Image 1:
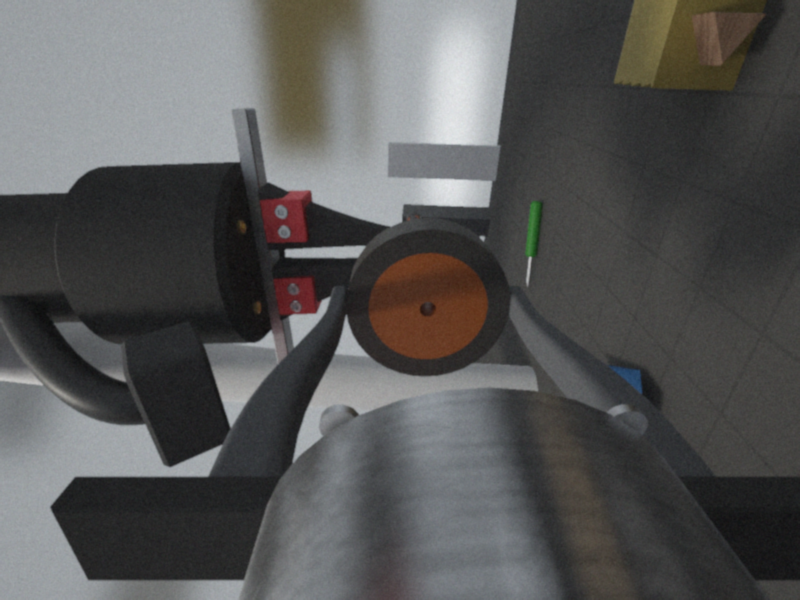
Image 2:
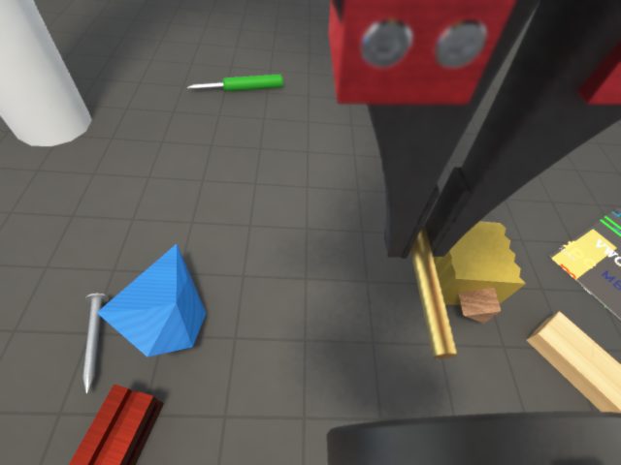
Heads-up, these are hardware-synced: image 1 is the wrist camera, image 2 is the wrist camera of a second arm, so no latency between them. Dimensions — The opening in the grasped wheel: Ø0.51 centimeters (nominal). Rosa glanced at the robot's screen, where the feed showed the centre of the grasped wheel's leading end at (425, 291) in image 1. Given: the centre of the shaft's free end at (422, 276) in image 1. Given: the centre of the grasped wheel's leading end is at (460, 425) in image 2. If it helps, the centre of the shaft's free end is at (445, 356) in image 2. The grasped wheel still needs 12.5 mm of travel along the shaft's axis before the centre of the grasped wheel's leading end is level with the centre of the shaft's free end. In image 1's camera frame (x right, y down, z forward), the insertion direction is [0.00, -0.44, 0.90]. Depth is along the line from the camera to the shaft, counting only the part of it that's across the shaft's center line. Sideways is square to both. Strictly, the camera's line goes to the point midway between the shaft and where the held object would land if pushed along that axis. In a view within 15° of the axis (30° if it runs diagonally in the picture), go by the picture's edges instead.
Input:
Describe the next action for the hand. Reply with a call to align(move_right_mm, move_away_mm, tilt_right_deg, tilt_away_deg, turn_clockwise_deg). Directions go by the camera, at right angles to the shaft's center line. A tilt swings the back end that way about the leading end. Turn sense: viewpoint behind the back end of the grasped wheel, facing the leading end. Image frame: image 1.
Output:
align(0.0, 0.0, 0, 0, 0)
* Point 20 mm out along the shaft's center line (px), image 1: (426, 301)
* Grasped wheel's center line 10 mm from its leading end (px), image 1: (427, 304)
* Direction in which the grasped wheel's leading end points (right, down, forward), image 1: [0.00, -0.44, 0.90]
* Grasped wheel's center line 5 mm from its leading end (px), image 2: (468, 456)
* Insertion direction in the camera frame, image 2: [-0.03, -0.84, 0.54]
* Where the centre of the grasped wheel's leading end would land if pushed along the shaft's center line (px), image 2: (444, 356)
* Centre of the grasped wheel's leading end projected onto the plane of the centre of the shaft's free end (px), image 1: (422, 276)
